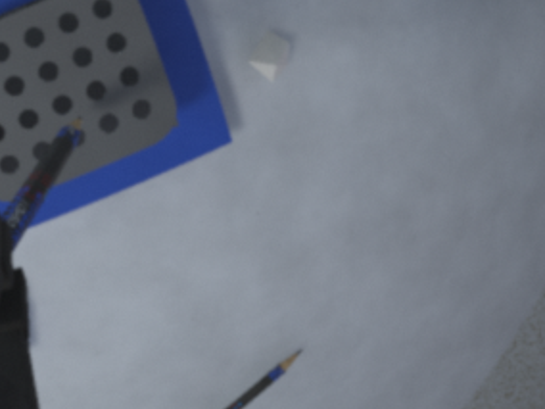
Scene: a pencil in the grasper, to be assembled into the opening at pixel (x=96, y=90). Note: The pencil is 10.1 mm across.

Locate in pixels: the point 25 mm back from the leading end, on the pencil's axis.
[68, 137]
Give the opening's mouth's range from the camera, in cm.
28.3 cm
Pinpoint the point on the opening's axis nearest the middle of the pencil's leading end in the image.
[98, 94]
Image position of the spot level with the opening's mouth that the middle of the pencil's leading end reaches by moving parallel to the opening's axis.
[78, 113]
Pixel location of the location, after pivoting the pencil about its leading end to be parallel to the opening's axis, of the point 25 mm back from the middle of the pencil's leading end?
[87, 131]
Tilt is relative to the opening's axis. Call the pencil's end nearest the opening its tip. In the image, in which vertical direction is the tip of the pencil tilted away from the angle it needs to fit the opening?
Up
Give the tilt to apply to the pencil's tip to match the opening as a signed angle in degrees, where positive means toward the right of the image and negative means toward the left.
-20°
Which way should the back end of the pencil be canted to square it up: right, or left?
It should be canted right.
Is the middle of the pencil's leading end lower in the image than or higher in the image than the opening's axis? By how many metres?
0.0120 m lower
